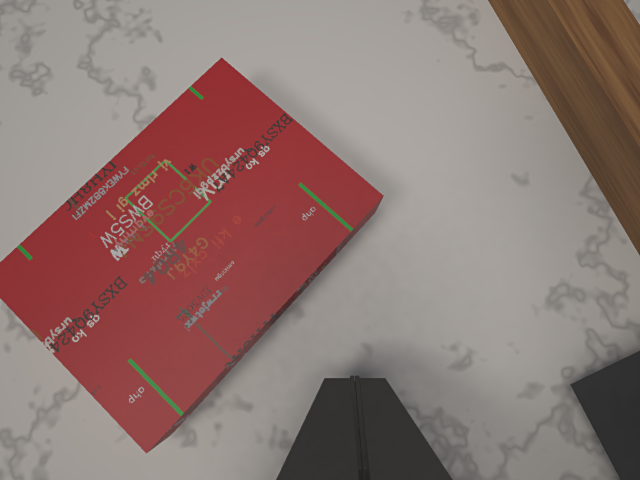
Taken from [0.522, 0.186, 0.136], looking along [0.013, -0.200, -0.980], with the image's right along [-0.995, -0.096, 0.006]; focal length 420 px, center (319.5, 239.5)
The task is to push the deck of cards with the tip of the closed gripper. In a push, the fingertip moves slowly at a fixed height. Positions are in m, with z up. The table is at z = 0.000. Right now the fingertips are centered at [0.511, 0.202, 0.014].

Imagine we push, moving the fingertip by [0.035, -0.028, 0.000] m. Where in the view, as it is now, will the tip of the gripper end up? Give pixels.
[240, 279]

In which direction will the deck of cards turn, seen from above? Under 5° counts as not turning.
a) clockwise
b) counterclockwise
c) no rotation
c

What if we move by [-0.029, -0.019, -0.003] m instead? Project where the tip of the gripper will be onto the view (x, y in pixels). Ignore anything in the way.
[459, 332]
